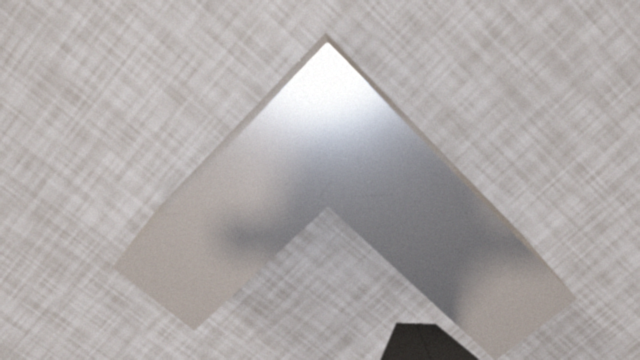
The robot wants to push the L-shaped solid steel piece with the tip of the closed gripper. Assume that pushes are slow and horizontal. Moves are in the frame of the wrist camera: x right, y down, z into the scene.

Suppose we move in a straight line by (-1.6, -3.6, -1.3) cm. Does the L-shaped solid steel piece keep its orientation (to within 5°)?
No.

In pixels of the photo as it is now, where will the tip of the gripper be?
(344, 188)

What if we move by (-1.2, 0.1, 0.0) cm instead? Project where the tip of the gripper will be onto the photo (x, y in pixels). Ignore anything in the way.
(361, 343)
